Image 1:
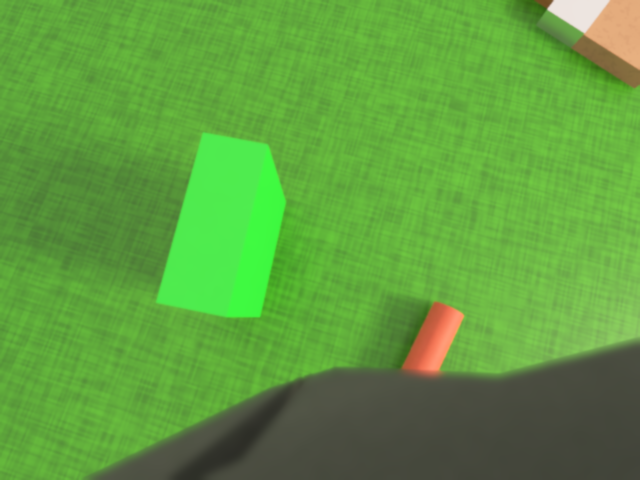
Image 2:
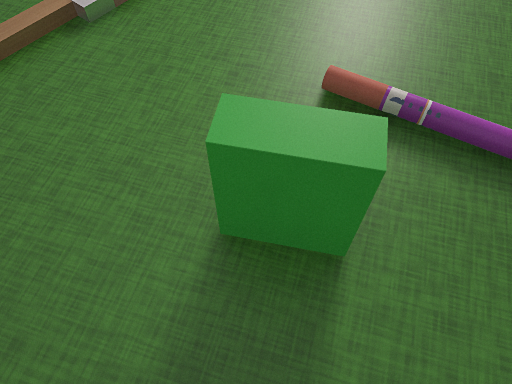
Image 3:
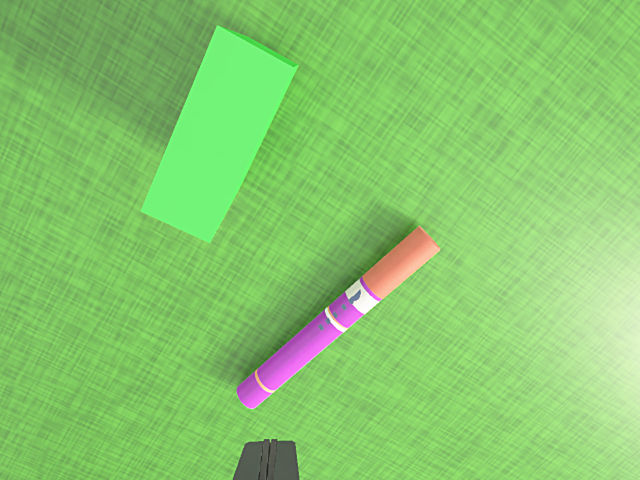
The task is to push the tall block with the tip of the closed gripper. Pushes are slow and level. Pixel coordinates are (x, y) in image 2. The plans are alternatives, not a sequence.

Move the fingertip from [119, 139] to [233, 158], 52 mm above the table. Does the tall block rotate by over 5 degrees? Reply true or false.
false

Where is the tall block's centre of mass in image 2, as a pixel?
[290, 184]

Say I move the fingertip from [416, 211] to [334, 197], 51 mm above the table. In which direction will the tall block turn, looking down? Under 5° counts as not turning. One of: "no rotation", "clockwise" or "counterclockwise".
clockwise
